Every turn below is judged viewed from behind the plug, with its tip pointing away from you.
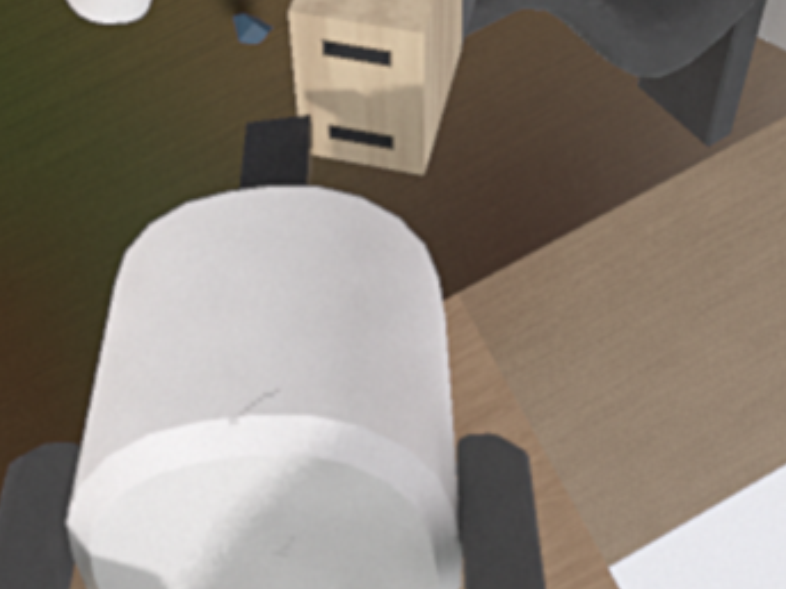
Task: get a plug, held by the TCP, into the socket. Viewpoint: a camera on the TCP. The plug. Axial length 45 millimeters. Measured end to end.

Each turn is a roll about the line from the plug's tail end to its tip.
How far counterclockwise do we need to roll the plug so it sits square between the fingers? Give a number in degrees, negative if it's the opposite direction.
-8
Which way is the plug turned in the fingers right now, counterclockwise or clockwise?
counterclockwise
